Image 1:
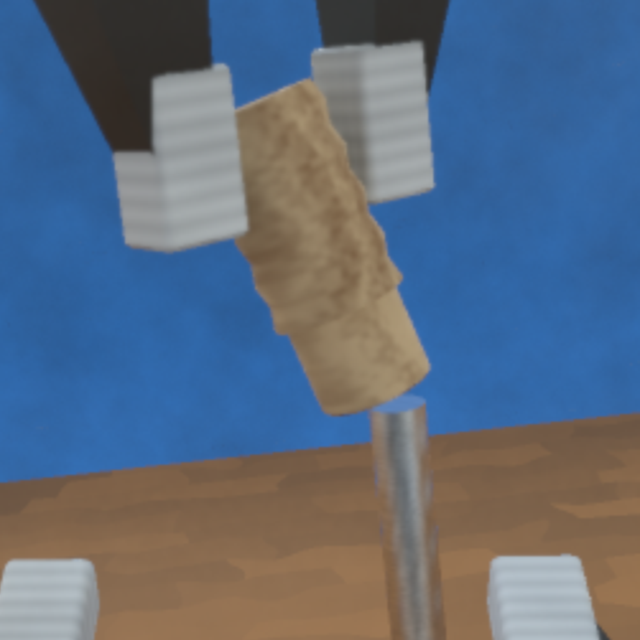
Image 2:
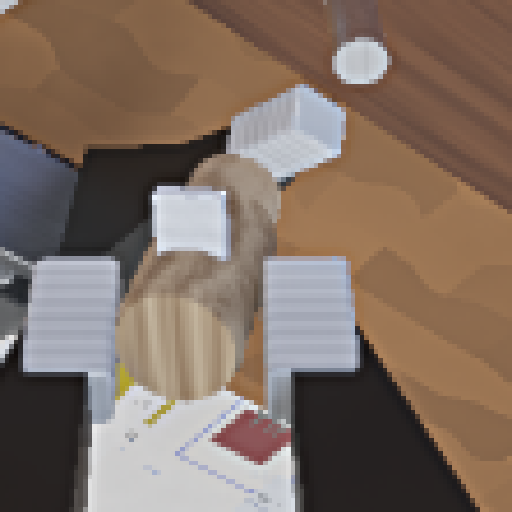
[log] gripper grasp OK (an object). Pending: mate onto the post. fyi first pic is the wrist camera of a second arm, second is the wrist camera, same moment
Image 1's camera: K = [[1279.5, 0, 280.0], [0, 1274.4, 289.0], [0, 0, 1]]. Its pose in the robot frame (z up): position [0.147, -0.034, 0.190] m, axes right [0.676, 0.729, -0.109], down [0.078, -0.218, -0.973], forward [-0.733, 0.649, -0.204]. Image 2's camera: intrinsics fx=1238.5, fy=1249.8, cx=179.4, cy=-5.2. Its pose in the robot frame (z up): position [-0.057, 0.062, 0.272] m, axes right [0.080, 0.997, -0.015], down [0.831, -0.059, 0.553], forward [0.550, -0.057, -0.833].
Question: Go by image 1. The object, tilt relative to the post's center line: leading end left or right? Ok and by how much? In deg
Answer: right, 18 degrees
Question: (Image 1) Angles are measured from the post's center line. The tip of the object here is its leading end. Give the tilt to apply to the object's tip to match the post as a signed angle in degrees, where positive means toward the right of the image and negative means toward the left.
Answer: -18°
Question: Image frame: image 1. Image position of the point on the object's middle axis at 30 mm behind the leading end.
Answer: x=261, y=130
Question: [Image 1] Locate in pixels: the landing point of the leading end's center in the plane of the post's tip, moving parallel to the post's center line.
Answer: x=384, y=466
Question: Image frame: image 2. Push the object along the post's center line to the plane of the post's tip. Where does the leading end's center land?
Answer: x=233, y=151
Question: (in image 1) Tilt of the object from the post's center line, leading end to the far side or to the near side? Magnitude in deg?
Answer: 0 degrees
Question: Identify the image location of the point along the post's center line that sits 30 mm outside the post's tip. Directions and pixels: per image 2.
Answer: x=390, y=226
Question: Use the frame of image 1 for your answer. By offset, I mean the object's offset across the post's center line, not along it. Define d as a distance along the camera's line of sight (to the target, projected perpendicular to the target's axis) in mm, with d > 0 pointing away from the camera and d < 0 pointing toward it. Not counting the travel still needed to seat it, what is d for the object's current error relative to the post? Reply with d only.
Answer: -22.1
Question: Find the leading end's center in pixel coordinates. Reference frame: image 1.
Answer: x=376, y=389
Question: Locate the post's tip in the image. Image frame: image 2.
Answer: x=361, y=62
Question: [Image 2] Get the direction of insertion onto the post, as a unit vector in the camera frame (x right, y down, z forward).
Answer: [0.01, -0.55, 0.83]
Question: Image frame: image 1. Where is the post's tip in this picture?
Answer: x=396, y=403
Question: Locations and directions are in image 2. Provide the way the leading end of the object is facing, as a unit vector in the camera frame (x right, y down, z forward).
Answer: [0.24, -0.35, 0.91]
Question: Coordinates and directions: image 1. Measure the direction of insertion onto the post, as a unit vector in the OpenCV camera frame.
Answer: [0.11, 0.97, 0.20]
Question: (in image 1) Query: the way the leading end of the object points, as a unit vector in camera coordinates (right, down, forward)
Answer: [0.41, 0.90, 0.16]
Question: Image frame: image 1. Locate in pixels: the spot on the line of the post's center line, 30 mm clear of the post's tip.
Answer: x=373, y=164
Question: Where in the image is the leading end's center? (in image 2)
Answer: x=235, y=195
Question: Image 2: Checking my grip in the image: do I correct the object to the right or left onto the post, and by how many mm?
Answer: Right, 18.0 mm
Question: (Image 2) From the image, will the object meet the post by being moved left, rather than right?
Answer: No
